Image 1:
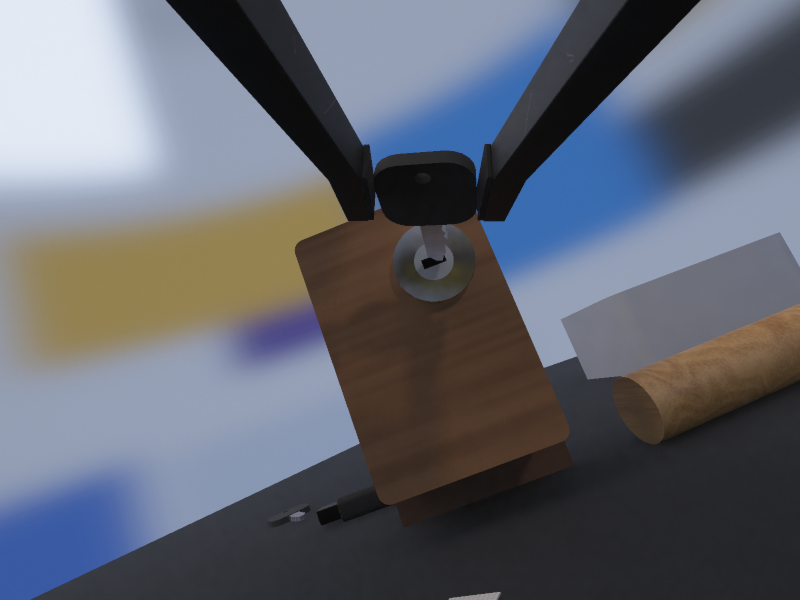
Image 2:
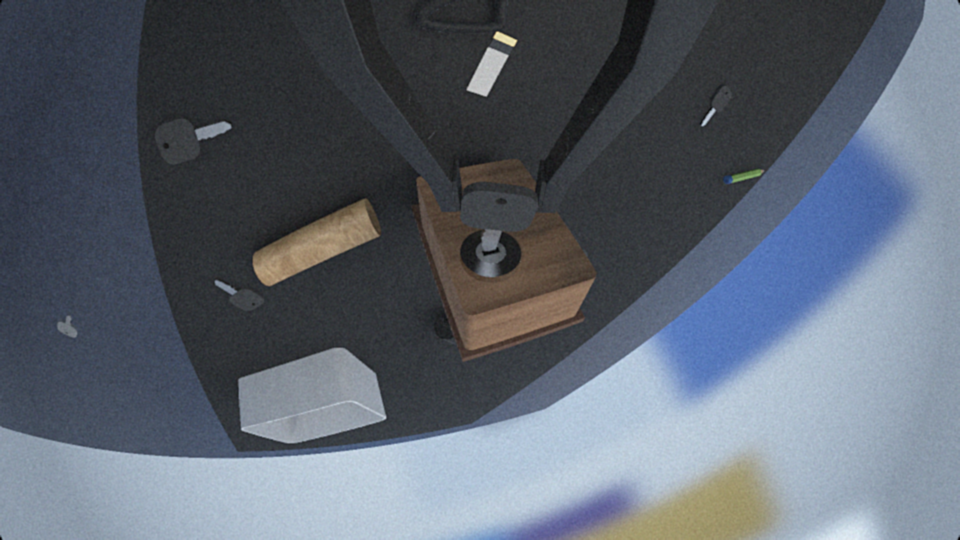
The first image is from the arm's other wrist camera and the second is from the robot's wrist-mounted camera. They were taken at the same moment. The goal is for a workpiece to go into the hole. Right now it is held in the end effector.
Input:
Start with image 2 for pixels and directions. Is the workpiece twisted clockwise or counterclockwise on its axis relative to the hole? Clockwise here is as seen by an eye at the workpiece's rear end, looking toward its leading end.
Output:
clockwise

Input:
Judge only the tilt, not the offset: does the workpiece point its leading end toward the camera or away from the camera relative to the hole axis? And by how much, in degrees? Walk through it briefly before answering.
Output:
Leading end at [486, 248]
30 mm back along its center line: [496, 214]
If it were straight, that would be at [490, 197]
The difference has a component of 14.3 px toward the camera
At about 1.83 px/mm, that's 14.3 / 1.83 = 7.8 mm
Its rear end leans asin(7.8 / 30) = 15° that way, so its leading end points away from the camera
Answer: 15 degrees away

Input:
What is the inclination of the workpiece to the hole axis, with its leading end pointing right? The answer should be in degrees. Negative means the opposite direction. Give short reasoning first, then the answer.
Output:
Leading end at [486, 248]
30 mm back along its center line: [496, 214]
If it were straight, that would be at [490, 197]
The difference has a component of 7.1 px right
At about 2.71 px/mm, that's 7.1 / 2.71 = 2.6 mm
Its rear end leans asin(2.6 / 30) = 5° that way, so its leading end points left
Answer: -5
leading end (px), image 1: [439, 256]
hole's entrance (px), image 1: [433, 260]
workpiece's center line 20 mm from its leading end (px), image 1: [432, 222]
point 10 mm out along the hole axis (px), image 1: [432, 252]
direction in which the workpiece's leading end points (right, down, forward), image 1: [0.18, 0.42, 0.89]
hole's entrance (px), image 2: [490, 251]
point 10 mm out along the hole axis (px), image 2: [492, 236]
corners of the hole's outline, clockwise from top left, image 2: [481, 250], [497, 246], [500, 252], [483, 256]
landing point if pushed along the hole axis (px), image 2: [486, 252]
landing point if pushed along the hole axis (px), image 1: [439, 259]
